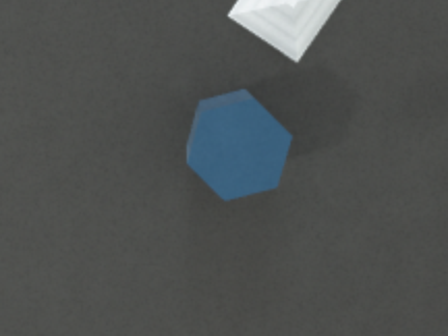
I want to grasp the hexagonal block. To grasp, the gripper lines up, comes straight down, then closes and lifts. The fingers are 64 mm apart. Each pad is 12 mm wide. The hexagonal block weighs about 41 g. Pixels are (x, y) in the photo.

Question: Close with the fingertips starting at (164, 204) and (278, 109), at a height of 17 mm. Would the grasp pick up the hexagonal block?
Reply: Yes
